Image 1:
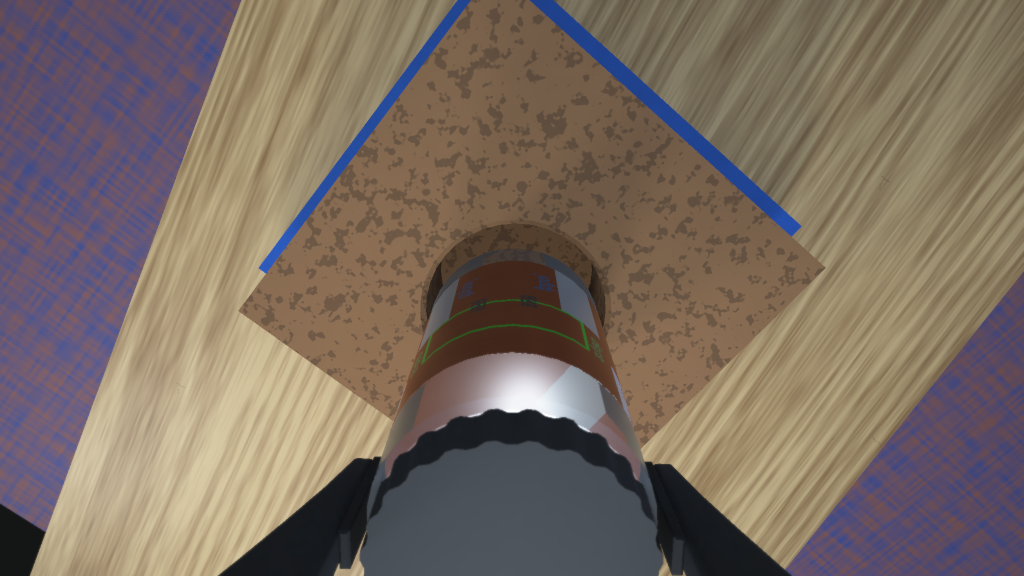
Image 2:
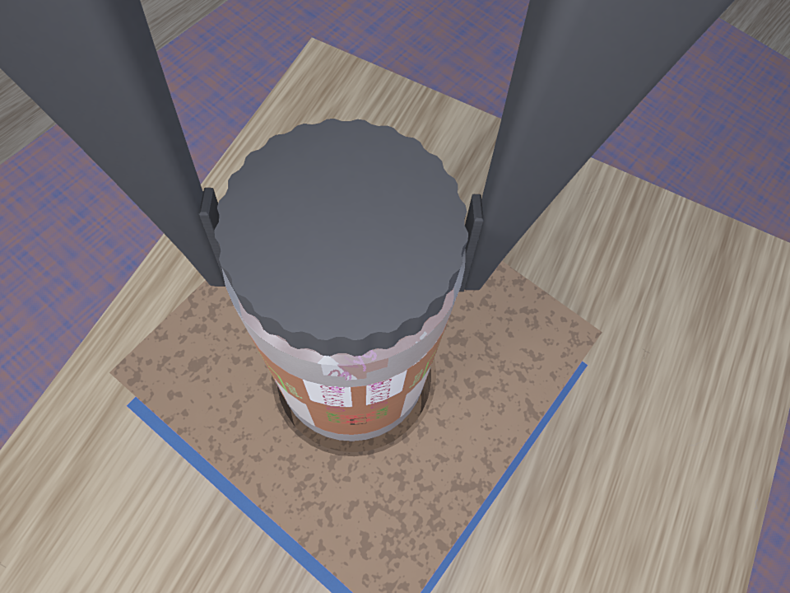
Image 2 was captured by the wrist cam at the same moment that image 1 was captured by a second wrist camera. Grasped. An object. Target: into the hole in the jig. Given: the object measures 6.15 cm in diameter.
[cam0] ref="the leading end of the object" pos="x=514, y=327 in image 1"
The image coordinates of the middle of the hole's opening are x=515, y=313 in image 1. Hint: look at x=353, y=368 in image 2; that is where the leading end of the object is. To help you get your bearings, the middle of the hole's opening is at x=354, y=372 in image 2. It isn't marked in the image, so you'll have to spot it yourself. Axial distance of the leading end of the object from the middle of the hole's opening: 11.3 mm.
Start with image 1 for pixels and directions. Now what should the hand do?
It's lined up and straight, so guide it straight in.

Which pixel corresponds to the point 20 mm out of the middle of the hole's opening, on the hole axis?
x=515, y=332

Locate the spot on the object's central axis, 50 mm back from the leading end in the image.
x=513, y=389

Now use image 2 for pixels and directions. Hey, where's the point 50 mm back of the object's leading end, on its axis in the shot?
x=350, y=330

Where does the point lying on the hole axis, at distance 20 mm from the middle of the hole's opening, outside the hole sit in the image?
x=353, y=359

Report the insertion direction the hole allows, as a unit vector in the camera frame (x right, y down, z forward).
[-0.05, 0.38, 0.92]

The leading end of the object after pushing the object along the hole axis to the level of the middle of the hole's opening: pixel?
x=353, y=375

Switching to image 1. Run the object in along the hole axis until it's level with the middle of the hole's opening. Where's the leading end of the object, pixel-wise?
x=514, y=316
